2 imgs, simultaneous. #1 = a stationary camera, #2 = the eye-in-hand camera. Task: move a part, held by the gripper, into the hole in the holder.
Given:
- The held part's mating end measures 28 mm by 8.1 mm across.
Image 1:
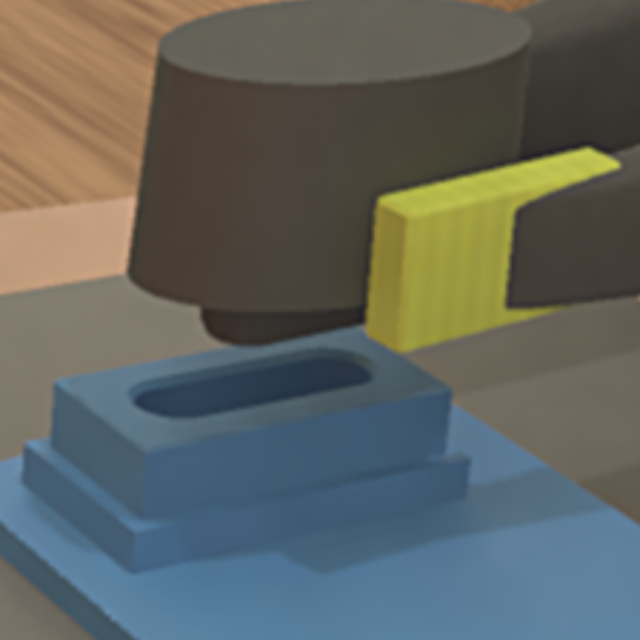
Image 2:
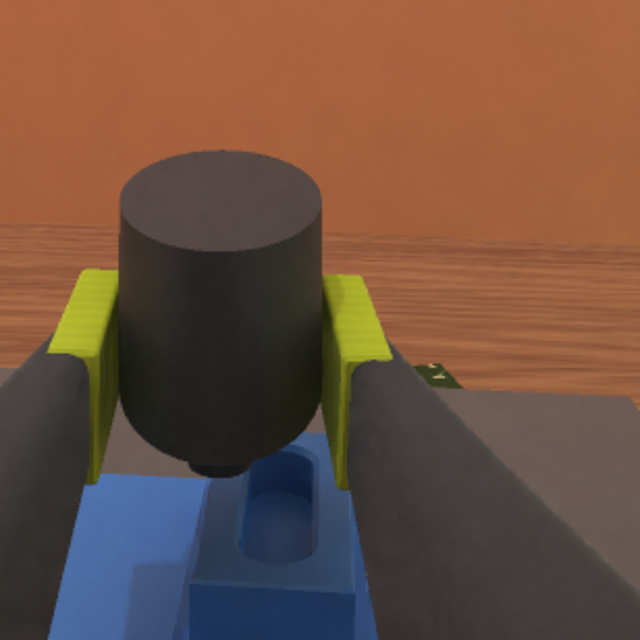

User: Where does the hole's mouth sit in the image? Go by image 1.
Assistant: (255, 382)
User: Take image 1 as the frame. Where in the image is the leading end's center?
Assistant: (314, 316)
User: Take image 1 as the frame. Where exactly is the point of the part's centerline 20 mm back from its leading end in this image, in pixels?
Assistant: (337, 134)
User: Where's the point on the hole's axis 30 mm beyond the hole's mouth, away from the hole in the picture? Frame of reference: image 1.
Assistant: (279, 115)
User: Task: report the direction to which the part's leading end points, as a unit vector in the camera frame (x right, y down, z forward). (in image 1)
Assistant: [-0.10, 0.91, 0.40]
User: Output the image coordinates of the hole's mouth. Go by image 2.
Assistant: (279, 497)
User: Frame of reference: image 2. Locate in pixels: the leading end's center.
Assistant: (220, 423)
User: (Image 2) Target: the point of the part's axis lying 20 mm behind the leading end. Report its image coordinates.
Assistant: (220, 273)
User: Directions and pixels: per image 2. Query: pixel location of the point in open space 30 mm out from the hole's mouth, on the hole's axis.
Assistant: (285, 274)
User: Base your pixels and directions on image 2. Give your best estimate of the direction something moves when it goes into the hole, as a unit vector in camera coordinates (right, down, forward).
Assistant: [-0.02, 0.98, 0.20]
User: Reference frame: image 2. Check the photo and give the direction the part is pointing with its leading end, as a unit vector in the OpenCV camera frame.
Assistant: [0.00, 0.97, 0.22]
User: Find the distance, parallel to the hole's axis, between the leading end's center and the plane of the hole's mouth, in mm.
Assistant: 10.4 mm
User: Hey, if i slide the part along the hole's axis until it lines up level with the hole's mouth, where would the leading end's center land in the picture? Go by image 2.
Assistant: (219, 499)
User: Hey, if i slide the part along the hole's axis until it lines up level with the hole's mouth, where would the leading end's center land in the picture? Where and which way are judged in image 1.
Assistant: (305, 408)
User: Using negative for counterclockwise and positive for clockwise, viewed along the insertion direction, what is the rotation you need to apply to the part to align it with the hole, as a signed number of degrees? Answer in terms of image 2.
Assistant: +5°
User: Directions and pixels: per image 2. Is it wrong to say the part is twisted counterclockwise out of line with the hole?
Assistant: No
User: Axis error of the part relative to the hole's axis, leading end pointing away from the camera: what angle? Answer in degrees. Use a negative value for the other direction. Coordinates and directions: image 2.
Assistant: 1
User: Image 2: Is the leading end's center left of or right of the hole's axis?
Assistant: left
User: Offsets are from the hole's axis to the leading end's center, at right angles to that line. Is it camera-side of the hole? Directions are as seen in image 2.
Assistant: Yes.
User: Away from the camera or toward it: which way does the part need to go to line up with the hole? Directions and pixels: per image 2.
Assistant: away
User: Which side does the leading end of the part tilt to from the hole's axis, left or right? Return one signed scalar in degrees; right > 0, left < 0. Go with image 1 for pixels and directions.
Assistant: -1
